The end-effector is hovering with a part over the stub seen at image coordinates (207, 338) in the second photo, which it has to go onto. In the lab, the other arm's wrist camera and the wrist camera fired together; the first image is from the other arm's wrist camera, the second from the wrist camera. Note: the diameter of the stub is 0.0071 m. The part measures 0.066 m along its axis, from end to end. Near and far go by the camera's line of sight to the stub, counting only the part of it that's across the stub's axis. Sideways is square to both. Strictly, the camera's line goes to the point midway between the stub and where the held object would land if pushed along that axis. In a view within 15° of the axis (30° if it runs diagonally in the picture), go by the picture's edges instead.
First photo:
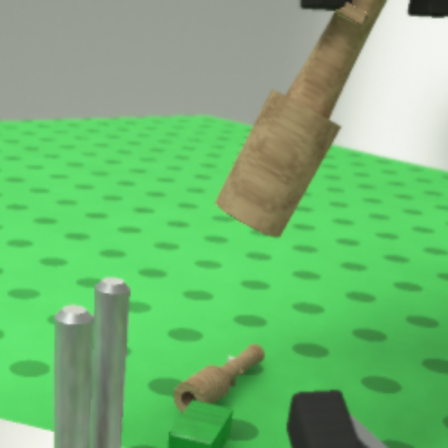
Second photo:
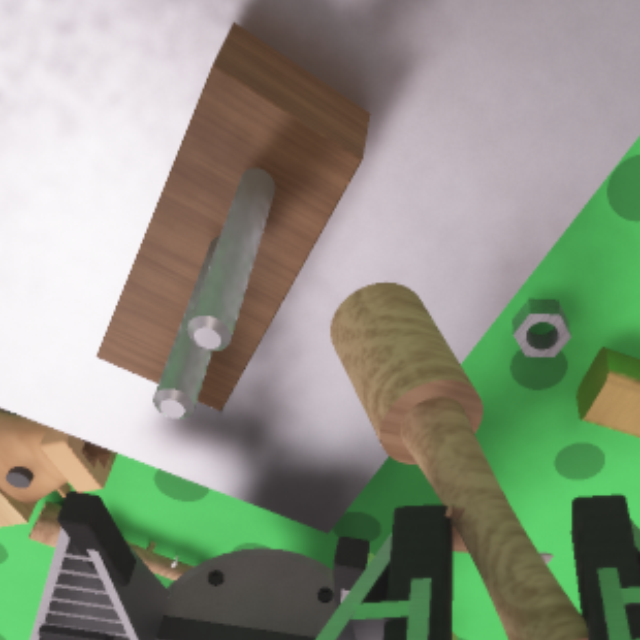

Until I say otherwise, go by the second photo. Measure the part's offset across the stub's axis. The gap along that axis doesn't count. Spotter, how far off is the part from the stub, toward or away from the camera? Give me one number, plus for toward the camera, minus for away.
+19.0 mm
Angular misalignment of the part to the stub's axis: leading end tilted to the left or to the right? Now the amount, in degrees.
Left, 22°
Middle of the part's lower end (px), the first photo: (247, 220)
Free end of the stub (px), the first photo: (112, 281)
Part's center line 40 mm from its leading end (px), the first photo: (352, 22)
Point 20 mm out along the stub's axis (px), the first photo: (118, 175)
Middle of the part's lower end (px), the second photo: (378, 325)
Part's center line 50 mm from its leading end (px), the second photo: (506, 559)
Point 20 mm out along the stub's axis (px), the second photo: (182, 414)
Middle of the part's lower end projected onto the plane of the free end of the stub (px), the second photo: (382, 291)
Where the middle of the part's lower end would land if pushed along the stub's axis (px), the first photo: (241, 265)
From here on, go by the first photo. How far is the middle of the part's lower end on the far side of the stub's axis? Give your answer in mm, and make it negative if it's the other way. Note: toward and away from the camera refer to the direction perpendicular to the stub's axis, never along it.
+18.0
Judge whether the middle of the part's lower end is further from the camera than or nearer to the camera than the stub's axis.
Further
